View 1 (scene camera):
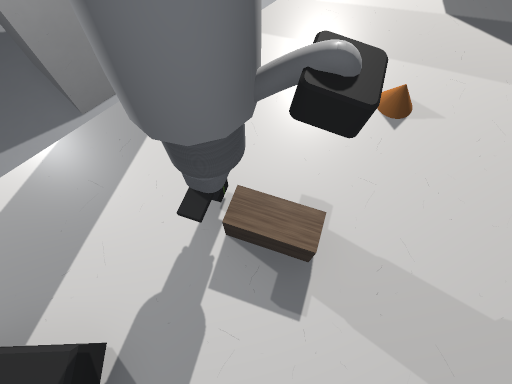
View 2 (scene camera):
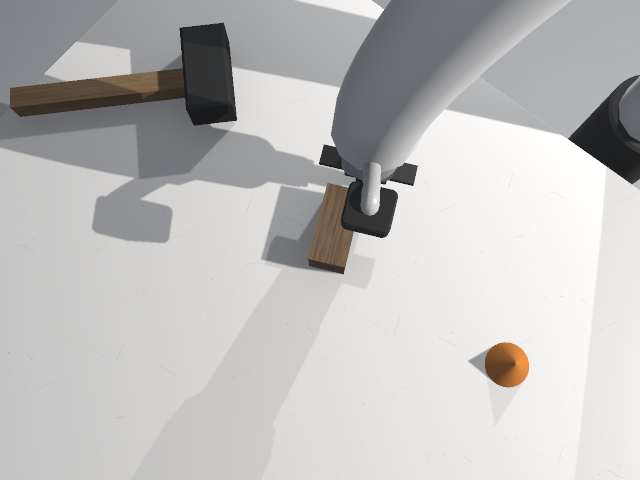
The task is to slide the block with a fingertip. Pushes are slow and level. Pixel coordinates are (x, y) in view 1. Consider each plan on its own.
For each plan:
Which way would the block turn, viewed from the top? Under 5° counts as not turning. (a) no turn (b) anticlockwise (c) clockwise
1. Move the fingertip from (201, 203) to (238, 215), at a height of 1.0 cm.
a
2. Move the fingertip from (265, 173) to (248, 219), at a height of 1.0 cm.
b
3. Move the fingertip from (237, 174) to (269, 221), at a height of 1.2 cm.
b
